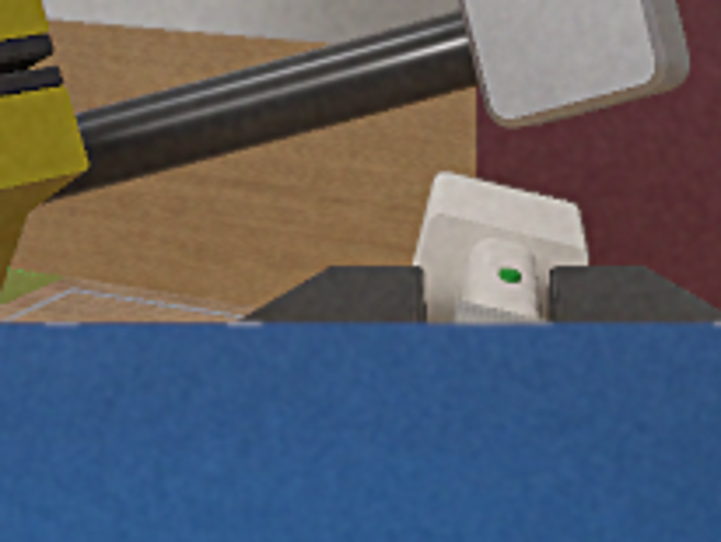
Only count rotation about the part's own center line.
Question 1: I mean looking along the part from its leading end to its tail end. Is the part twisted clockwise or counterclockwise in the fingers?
Counterclockwise
